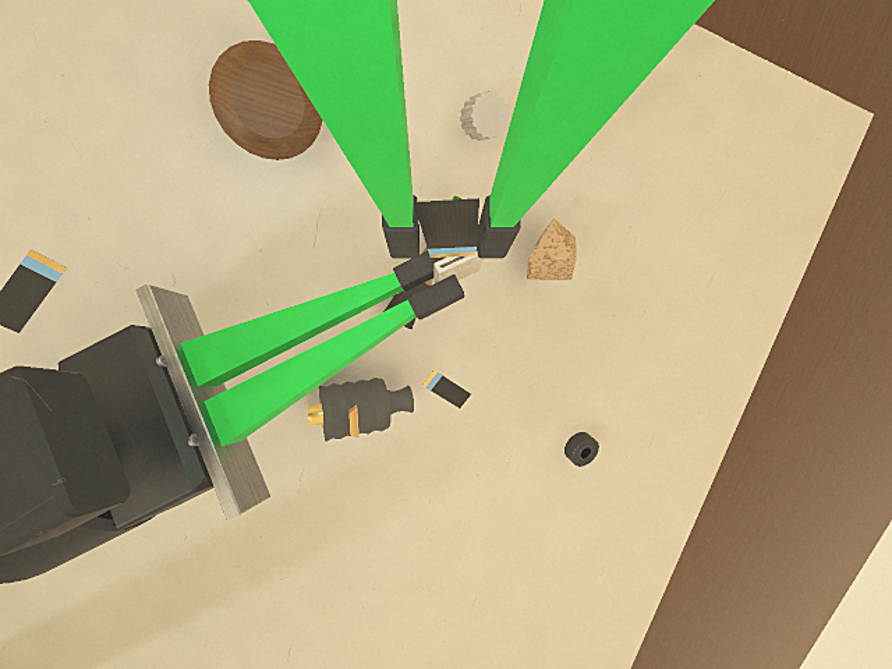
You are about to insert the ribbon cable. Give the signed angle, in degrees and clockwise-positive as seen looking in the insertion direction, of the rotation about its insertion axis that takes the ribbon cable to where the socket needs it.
-24°

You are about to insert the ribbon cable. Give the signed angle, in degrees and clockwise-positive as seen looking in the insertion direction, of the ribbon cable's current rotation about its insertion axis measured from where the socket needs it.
+24°

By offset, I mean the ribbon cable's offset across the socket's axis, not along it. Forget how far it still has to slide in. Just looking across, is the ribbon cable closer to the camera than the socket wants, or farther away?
closer

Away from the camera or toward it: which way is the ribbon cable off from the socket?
toward

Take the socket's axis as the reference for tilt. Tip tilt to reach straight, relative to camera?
4° toward the camera.

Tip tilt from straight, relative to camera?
4° away from the camera.

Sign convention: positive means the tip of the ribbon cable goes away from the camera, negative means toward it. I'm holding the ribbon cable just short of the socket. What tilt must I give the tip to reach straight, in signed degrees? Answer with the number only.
-4

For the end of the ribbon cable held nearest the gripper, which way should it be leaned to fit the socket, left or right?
right

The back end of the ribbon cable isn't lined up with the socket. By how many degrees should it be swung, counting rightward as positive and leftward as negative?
+5°

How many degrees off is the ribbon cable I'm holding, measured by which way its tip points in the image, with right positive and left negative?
5°

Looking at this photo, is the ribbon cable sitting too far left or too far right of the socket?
It's sitting too far left.
